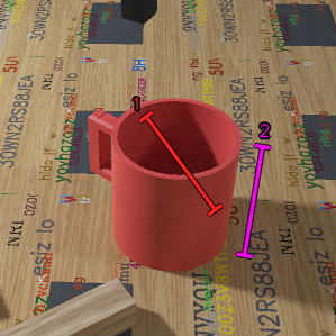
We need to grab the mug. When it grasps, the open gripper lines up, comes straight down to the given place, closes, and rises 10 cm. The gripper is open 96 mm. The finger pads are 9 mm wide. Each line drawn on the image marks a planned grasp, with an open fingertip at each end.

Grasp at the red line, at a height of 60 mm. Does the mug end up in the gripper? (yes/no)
yes
